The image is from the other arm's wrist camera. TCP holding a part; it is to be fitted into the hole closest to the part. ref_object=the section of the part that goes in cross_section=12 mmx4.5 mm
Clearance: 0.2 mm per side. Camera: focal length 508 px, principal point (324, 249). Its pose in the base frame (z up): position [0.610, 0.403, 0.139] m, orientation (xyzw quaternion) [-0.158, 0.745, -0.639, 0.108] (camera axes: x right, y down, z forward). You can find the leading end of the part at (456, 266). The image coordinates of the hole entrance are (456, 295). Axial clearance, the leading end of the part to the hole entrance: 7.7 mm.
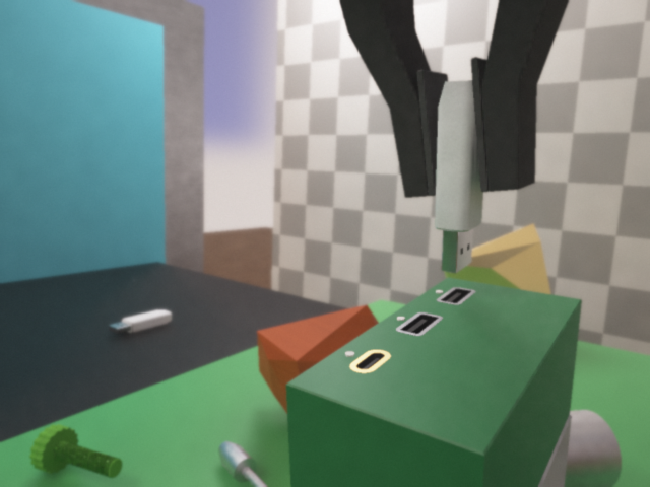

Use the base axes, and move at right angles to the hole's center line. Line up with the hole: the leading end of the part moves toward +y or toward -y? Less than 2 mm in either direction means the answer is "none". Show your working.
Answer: Move to the right ≈ 0.3 mm, along [-0.99, -0.12, 0.04]
Move further from the camera ≈ -3.0 mm, along [0.13, -0.99, 0.10]
y: 0.3 × -0.12 + -3.0 × -0.99 = 2.9 mm
=> +y
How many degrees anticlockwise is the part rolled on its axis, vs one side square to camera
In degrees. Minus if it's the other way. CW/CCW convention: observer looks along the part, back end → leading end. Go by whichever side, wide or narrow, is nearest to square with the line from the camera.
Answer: -21
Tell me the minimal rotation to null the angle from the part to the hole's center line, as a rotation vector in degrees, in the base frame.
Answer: [1, 0, 0]
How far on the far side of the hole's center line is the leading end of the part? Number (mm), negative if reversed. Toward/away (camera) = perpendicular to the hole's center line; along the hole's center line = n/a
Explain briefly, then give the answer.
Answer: Leading end at (456, 266), hole at (456, 295)
Gap along the axis ≈ 7.7 mm
Pushed straight in, it lands at (455, 292)
Its miss has a component of 3.5 px further from the camera
Scale that way ≈ 1.14 px/mm
Offset = 3.5 / 1.14 = 3.1 mm
=> +3.1
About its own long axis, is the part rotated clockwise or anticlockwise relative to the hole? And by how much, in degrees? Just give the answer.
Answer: 0°
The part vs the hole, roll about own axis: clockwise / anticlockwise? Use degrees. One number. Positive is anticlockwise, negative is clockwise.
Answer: 0
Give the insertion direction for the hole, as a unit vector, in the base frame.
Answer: [-0.03, -0.11, -0.99]
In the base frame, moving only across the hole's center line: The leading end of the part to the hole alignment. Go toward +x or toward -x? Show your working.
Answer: Move to the right ≈ 0.3 mm, along [-0.99, -0.12, 0.04]
Move further from the camera ≈ -3.0 mm, along [0.13, -0.99, 0.10]
x: 0.3 × -0.99 + -3.0 × 0.13 = -0.7 mm
=> -x
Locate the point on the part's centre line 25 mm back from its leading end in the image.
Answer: (460, 180)
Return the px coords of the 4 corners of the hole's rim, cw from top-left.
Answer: (439, 300), (456, 288), (472, 291), (456, 303)
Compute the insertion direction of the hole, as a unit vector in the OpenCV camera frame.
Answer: [0.02, 0.97, 0.25]
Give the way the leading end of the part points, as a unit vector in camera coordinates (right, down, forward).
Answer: [0.03, 0.96, 0.27]
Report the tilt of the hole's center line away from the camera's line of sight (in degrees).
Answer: 71
